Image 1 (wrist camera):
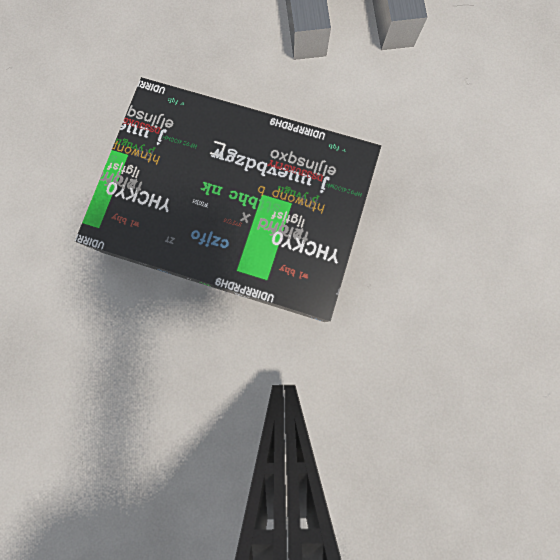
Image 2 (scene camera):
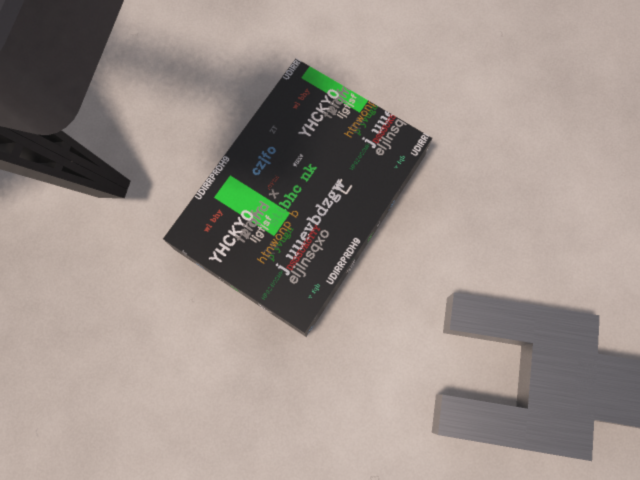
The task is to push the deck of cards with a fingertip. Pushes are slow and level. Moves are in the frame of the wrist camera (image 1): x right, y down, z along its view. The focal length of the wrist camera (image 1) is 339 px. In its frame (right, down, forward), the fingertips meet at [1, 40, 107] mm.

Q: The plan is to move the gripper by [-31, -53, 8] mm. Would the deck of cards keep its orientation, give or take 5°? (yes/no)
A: no

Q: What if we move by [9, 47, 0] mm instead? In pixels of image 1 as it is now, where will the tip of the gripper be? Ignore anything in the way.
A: [314, 553]

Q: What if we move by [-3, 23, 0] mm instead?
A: [274, 476]

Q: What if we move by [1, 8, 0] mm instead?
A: [287, 430]

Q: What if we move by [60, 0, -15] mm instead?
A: [505, 425]
